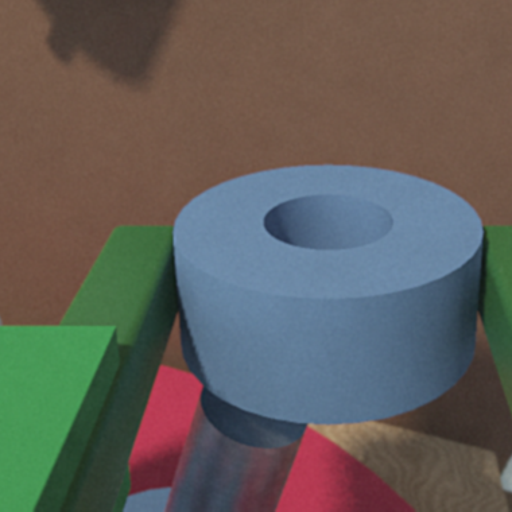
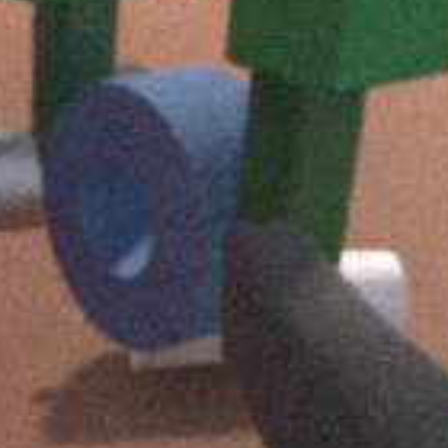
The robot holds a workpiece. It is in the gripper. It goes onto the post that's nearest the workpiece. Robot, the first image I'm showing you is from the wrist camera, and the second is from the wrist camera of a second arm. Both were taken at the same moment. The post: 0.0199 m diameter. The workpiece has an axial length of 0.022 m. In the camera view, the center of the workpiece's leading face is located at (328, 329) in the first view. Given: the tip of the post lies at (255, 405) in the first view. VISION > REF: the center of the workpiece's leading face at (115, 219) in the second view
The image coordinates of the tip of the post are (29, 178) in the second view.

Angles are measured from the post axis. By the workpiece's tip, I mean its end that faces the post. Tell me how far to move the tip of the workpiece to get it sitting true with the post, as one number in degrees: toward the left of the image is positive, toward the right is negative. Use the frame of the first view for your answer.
17°
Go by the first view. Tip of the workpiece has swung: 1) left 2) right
2
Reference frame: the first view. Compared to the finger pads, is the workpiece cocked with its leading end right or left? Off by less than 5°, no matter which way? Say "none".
none
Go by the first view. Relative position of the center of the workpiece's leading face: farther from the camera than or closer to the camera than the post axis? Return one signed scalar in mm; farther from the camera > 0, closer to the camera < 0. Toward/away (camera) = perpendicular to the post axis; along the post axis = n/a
+8
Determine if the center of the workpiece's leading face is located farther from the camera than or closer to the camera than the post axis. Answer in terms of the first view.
farther
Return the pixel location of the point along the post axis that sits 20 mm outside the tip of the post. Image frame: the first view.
(286, 314)
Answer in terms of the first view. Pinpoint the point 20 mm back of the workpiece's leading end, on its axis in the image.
(328, 228)
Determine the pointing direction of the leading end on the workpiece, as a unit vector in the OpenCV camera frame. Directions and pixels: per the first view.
[0.00, 0.95, 0.31]
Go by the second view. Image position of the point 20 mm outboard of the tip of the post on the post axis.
(128, 164)
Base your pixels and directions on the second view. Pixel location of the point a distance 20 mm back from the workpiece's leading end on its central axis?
(199, 200)
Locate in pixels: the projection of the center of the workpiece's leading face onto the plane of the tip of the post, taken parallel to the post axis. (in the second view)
(42, 229)
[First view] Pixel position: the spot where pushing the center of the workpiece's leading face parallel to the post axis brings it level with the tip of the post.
(305, 391)
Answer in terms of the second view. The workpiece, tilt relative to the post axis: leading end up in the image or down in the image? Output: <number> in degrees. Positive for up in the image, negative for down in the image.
-4
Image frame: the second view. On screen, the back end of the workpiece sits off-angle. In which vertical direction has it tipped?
Up
